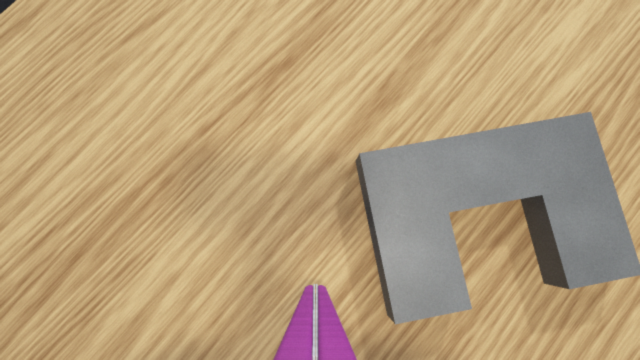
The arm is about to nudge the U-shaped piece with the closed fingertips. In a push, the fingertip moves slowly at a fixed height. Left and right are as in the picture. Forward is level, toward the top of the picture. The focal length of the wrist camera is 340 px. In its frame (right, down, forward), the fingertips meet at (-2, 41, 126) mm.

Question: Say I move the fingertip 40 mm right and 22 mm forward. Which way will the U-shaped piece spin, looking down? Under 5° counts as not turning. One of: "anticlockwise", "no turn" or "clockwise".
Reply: no turn

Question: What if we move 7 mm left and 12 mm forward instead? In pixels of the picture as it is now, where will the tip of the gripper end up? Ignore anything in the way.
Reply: (297, 257)
